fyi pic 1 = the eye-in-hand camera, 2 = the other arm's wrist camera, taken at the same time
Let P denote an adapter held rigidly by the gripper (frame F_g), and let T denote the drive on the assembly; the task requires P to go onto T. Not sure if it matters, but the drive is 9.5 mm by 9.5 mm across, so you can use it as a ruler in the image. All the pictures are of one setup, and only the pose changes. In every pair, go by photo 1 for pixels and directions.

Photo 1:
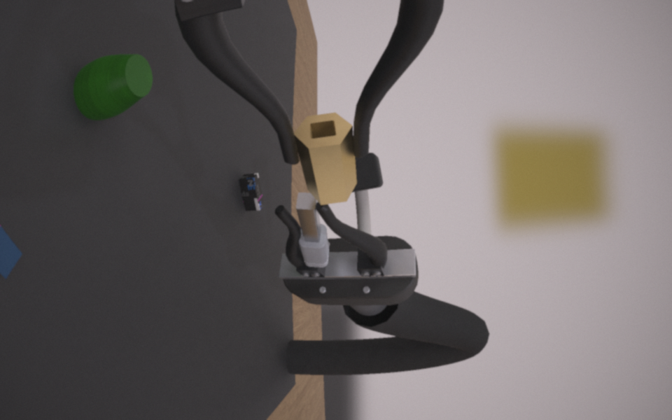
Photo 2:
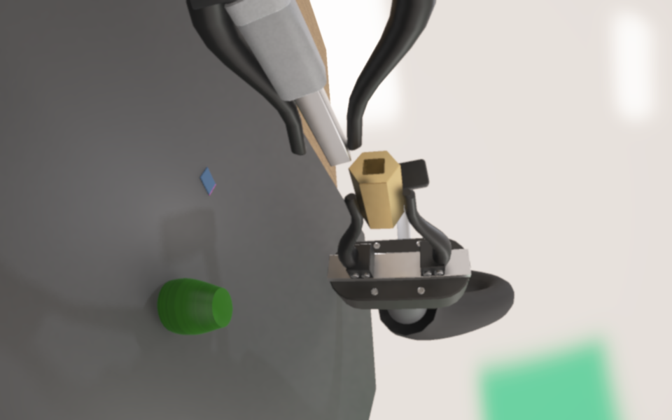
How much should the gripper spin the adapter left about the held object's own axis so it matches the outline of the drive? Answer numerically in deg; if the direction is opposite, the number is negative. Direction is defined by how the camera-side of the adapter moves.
10
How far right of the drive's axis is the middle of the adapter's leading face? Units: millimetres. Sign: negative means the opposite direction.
13.1
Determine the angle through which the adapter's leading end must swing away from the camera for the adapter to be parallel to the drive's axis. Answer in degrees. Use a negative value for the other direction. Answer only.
8

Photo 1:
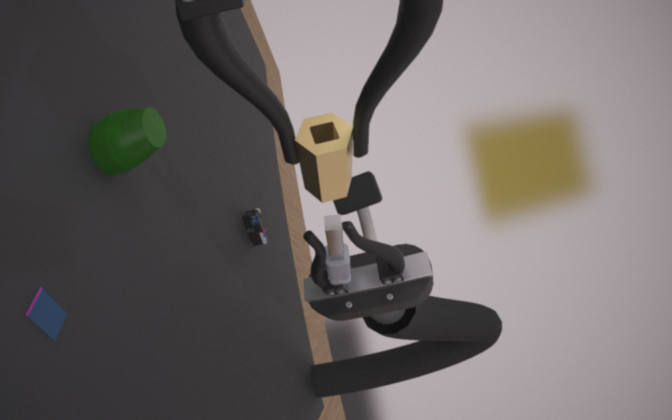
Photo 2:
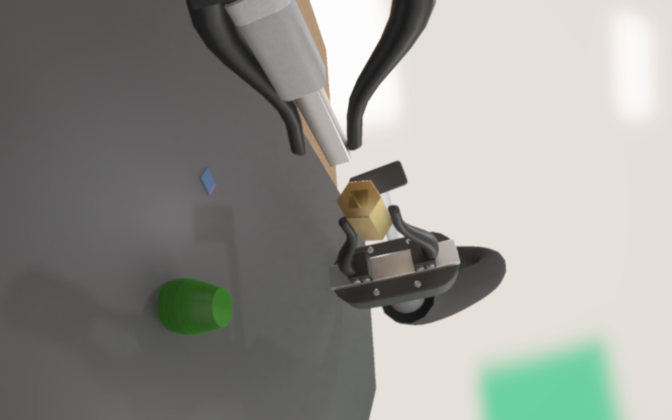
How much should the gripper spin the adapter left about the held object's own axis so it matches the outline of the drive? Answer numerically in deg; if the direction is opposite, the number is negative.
11
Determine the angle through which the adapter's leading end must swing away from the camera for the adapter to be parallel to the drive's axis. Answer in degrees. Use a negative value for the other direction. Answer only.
-4
